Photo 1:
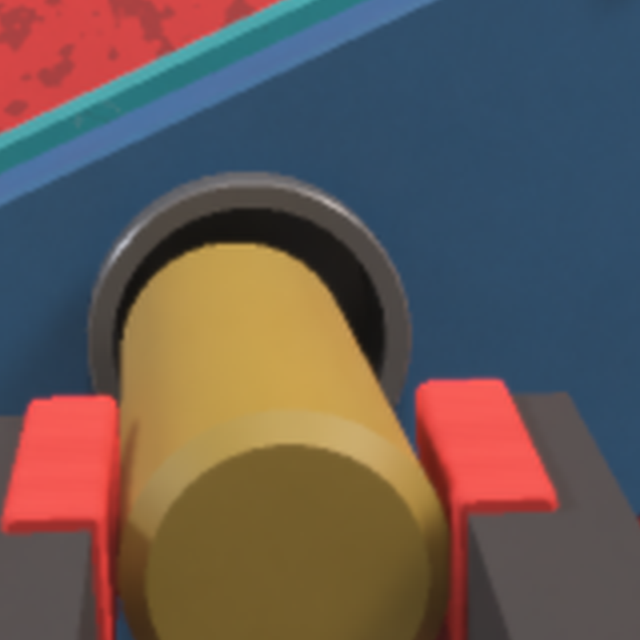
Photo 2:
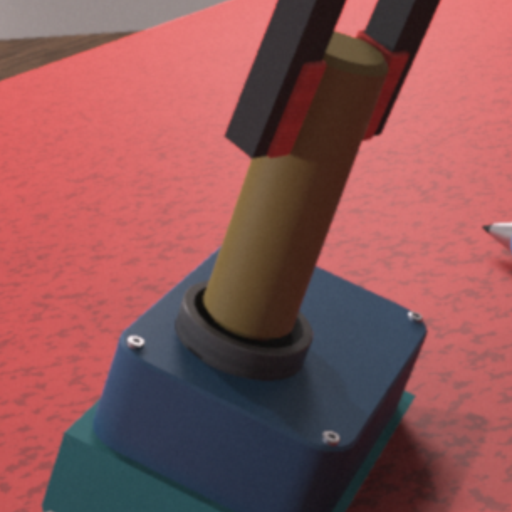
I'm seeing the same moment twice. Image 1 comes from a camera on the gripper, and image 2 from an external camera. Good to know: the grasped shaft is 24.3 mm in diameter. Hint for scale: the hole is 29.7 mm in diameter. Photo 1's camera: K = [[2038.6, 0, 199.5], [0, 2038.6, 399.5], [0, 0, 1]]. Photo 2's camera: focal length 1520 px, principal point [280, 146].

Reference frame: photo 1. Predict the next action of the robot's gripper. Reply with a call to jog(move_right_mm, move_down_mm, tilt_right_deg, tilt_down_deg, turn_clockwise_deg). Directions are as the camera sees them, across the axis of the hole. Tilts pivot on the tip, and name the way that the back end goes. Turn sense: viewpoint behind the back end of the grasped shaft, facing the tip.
jog(1.7, -0.7, 0, 0, 0)
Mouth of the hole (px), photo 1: [249, 343]
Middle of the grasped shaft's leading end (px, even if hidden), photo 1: [234, 350]
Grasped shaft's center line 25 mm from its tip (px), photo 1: [246, 405]
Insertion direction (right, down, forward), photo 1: [-0.03, -0.23, 0.97]
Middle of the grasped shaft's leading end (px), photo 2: [246, 317]
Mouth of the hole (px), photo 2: [249, 315]
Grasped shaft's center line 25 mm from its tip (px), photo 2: [276, 234]
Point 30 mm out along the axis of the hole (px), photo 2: [284, 215]
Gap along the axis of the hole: 0.2 mm
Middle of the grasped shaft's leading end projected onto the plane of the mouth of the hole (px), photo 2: [246, 317]
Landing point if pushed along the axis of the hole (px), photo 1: [233, 350]
